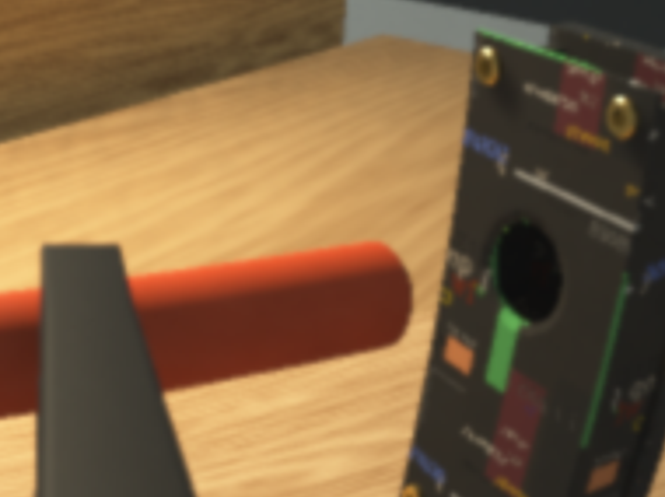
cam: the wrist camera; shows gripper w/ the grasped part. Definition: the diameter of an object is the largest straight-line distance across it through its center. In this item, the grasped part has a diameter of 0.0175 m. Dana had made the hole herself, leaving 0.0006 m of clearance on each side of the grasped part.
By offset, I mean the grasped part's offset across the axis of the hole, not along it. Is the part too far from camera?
No
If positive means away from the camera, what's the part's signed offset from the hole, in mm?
-2 mm
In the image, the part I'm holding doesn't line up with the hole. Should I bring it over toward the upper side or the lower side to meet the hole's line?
lower
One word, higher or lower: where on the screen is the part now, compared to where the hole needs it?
higher
